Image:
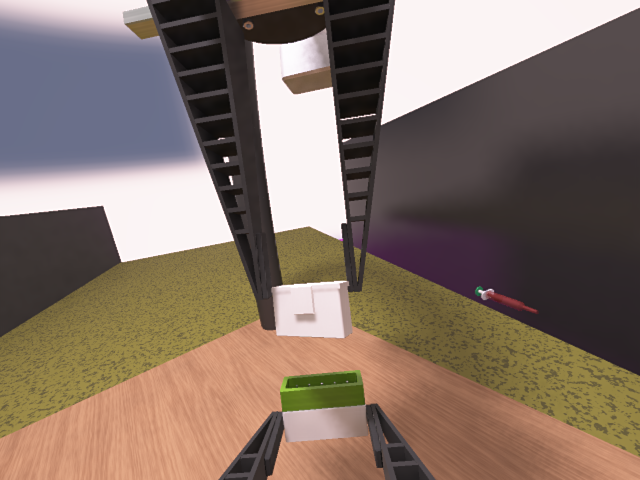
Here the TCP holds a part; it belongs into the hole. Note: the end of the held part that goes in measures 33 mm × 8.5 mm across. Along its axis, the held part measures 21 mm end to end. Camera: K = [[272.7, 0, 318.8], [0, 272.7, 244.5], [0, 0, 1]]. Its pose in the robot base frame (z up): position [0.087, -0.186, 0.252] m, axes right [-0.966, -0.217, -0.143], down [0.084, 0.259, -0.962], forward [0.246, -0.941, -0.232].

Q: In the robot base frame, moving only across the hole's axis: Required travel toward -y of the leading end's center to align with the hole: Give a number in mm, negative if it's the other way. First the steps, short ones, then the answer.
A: Move to the right ≈ 1.5 mm, along [-0.95, -0.29, -0.05]
Move further from the camera ≈ 13.7 mm, along [0.30, -0.93, -0.20]
y: 1.5 × -0.29 + 13.7 × -0.93 = -13.2 mm
Final answer: 13.2
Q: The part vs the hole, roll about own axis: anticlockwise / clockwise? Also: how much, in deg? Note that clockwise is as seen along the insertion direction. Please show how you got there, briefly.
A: Across its leading end, its midline runs from (281,333) to (349,335)
Matched to the hole, that would run from (274,338) to (352,330)
So it's rolled about 28° clockwise
Final answer: clockwise, 28°
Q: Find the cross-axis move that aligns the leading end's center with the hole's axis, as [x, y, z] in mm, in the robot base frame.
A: [2.7, -13.2, -2.7]
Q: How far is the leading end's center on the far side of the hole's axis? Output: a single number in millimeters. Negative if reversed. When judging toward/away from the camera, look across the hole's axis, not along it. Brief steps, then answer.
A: Leading end at (313,334), hole at (321,380)
Gap along the axis ≈ 27.2 mm
Pushed straight in, it lands at (320,397)
Its miss has a component of 17.2 px nearer to the camera
Scale that way ≈ 1.25 px/mm
Offset = 17.2 / 1.25 = 13.8 mm
Final answer: -13.8
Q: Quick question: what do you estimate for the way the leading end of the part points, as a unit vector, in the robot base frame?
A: [-0.04, 0.30, -0.95]
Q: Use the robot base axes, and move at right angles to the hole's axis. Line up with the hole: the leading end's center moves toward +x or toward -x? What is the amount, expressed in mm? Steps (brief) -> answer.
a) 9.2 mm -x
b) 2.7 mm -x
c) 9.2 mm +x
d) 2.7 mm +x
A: Move to the right ≈ 1.5 mm, along [-0.95, -0.29, -0.05]
Move further from the camera ≈ 13.7 mm, along [0.30, -0.93, -0.20]
x: 1.5 × -0.95 + 13.7 × 0.3 = 2.7 mm
Final answer: d
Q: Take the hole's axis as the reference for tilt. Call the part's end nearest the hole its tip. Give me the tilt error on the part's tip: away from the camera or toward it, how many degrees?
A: Toward the camera, 6°
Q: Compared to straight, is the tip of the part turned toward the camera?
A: Yes
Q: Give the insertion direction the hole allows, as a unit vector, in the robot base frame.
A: [-0.01, 0.20, -0.98]
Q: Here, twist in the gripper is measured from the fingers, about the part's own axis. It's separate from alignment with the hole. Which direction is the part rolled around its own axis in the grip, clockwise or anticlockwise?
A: clockwise
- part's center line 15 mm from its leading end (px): (309,298)
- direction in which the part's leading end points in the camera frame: [0.11, 0.99, -0.07]
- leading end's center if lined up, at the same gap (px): (315,323)
